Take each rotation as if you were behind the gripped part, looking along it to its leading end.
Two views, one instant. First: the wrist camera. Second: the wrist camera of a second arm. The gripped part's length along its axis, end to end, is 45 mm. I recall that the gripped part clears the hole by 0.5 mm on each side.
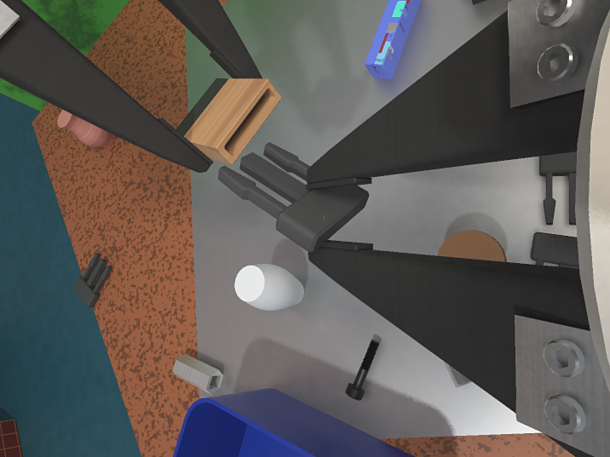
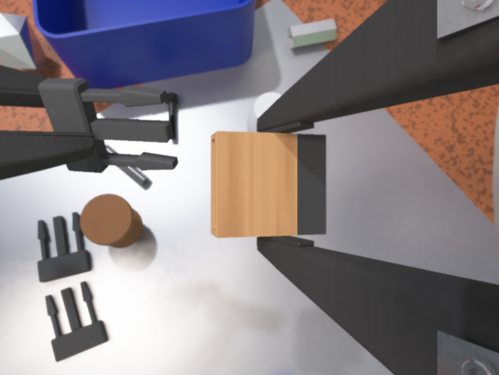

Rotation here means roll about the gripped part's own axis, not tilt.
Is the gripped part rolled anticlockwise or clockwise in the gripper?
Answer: Anticlockwise
